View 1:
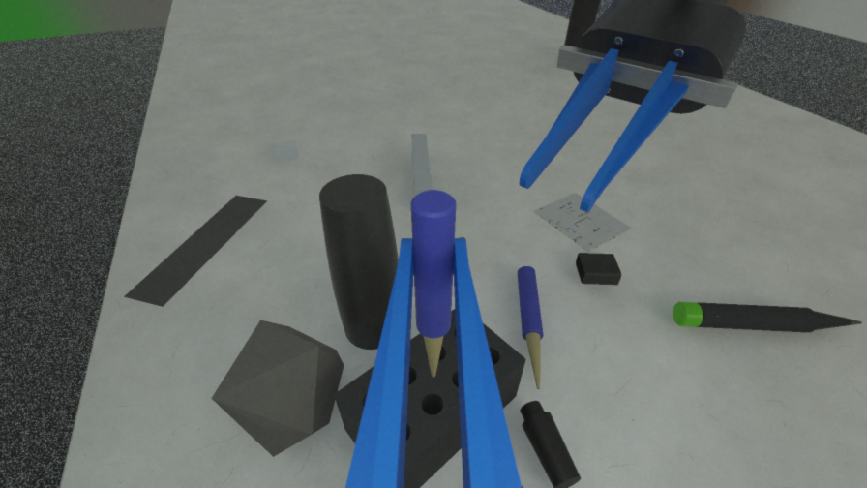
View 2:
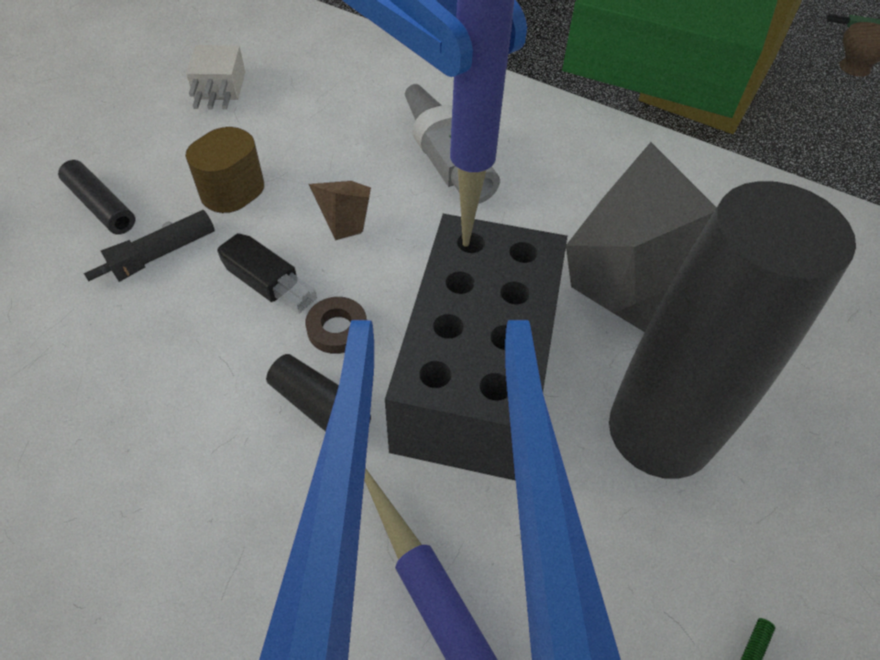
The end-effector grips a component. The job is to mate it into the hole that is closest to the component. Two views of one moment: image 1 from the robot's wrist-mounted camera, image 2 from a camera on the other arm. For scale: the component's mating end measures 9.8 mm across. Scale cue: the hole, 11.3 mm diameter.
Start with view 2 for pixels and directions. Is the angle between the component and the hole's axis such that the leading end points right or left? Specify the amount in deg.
0 deg
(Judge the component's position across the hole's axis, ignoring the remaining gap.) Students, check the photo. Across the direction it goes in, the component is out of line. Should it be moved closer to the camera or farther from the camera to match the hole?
Farther
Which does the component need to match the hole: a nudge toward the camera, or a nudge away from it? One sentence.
It needs a nudge away from the camera.
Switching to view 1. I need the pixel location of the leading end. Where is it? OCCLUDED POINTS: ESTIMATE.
[433, 375]
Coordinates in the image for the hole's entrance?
[432, 404]
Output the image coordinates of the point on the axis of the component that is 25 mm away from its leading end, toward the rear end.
[433, 344]
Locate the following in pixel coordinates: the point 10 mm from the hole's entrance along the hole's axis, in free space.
[432, 394]
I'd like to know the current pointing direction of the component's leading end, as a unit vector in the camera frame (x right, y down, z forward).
[0.00, 0.75, 0.66]
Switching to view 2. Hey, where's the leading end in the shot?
[465, 244]
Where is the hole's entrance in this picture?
[460, 282]
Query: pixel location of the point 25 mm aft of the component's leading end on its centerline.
[470, 191]
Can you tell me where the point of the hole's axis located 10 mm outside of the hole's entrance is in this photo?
[461, 265]
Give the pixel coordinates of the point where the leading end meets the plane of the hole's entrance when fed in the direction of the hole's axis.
[462, 286]
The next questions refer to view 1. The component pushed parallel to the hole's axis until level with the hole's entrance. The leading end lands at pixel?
[433, 400]
